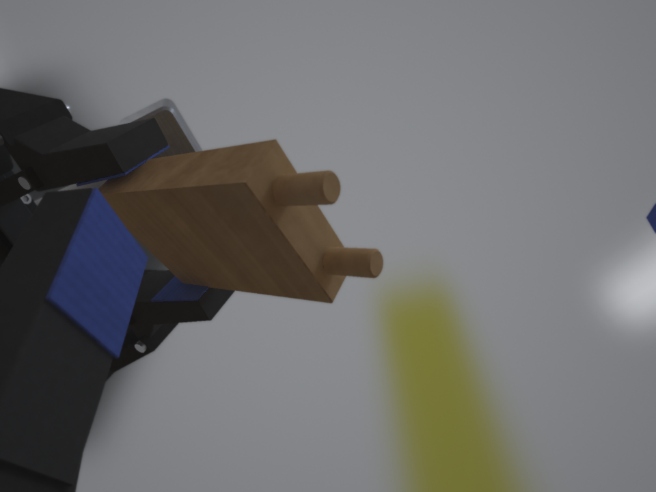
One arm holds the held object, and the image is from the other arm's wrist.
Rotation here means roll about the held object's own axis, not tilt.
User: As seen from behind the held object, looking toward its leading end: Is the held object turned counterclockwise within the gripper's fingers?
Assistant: No
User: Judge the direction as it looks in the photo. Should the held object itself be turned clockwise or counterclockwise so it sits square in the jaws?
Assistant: Clockwise
